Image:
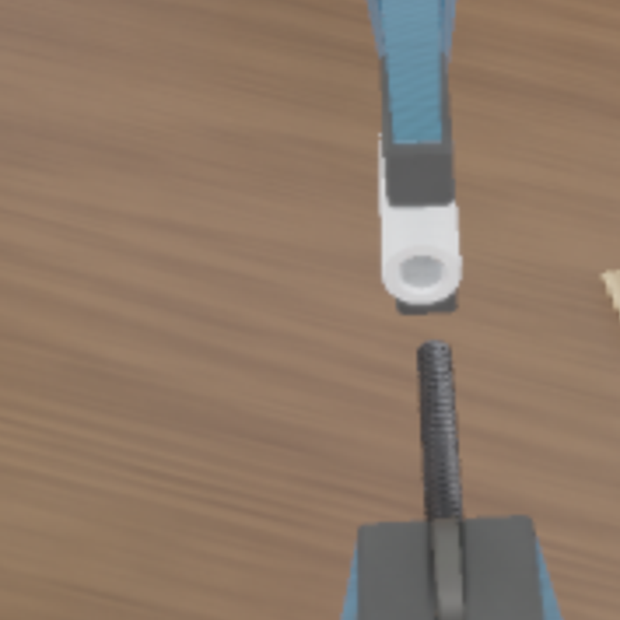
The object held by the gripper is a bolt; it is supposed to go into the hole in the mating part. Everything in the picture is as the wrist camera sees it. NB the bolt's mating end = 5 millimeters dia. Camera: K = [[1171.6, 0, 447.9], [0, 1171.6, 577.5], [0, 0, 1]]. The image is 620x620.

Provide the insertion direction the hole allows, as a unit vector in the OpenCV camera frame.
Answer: [-0.05, -0.85, 0.52]

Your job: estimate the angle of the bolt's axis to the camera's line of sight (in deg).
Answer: 47

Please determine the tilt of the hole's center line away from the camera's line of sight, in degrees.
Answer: 44

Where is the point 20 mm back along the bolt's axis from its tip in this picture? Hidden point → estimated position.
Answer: [441, 467]

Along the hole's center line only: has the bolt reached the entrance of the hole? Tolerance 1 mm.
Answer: yes

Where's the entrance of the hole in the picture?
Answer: [421, 275]

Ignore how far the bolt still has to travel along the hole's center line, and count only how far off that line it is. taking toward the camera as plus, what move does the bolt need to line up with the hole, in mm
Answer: +14.0 mm

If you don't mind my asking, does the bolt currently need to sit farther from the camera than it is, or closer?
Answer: closer

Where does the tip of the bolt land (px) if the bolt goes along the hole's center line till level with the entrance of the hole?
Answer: [434, 350]

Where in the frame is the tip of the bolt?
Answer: [434, 351]

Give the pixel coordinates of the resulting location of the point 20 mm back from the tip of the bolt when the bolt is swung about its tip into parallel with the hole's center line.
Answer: [440, 468]

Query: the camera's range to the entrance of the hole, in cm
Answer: 15.4 cm

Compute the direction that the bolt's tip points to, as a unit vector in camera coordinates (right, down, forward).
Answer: [-0.05, -0.85, 0.53]
